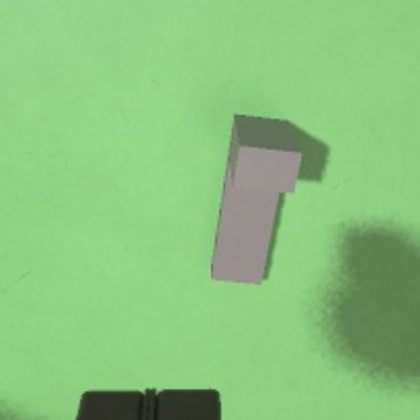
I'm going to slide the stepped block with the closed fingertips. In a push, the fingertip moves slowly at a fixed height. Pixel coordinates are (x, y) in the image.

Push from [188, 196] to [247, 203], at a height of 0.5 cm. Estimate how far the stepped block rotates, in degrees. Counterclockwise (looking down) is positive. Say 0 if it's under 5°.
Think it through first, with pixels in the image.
In the image, it goes mostly right.
The center of mass is at [253, 186]. Projected to the push's height, it's at [252, 178].
The push's line passes below the center of mass.
Pushing right, below the center of mass, turns it counterclockwise.
Answer: 33
